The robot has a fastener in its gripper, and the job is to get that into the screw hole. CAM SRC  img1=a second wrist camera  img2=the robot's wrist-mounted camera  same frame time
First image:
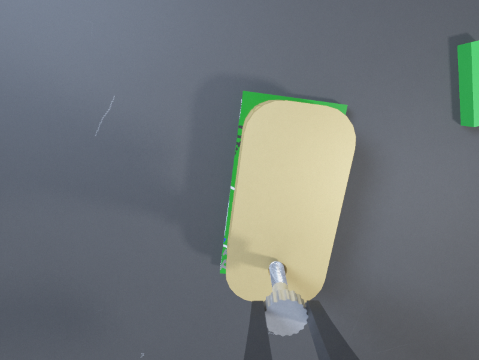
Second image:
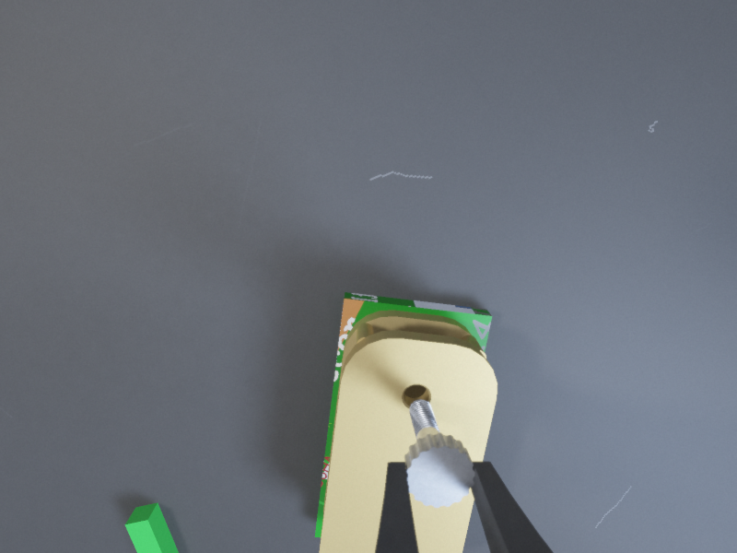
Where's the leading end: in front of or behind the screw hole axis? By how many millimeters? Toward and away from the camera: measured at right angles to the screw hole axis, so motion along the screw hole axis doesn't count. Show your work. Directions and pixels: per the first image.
The first image: leading end at (276, 267), screw hole at (277, 270)
The second image: leading end at (420, 409), screw hole at (416, 397)
Let g be the gap along the axis, d the offset away from the first image's camera, and s the offset to the right in the first image
s ≈ -0.2 mm
In the first image it looks -1.4 mm out along the axis: 0.53 g + 0.85 d = -1.4
In the second image it looks 3.2 mm out along the axis: 0.5 g - 0.87 d + 0.02 s = 3.2
Solving: g = 1.7 mm, d = -2.7 mm
Answer: In front, 2.7 mm

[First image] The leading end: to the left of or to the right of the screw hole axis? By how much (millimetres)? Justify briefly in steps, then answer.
Leading end at (276, 267), screw hole at (277, 270)
Gap along the axis ≈ 1.6 mm
Pushed straight in, it lands at (275, 265)
Its miss has a component of 0.4 px to the left
Scale that way ≈ 2.42 px/mm
Offset = 0.4 / 2.42 = 0.2 mm
Answer: Left, 0.2 mm

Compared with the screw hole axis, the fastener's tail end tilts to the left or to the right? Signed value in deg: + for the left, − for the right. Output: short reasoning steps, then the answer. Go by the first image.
Leading end at (276, 267)
20 mm back along its center line: (282, 300)
If it were straight, that would be at (284, 298)
The difference has a component of 2.1 px to the left
At about 2.91 px/mm, that's 2.1 / 2.91 = 0.7 mm
Its tail end leans asin(0.7 / 20) = 2° that way, so its leading end points to the right
Answer: 2

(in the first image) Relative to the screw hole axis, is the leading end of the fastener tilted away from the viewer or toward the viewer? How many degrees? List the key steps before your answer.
Leading end at (276, 267)
20 mm back along its center line: (282, 300)
If it were straight, that would be at (284, 298)
The difference has a component of 1.7 px away from the viewer
At about 2.51 px/mm, that's 1.7 / 2.51 = 0.7 mm
Its tail end leans asin(0.7 / 20) = 2° that way, so its leading end points toward the viewer
Answer: Toward, 2 degrees
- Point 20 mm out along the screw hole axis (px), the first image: (285, 301)
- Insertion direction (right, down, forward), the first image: [-0.02, -0.26, 0.97]
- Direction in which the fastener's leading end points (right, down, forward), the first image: [0.01, -0.30, 0.95]
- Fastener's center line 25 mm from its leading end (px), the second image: (437, 466)
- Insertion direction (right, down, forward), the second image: [-0.02, -0.26, 0.97]
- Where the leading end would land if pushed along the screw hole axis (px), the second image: (419, 405)

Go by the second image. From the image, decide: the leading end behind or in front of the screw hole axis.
Behind

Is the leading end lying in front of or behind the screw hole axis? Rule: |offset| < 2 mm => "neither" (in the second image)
Behind
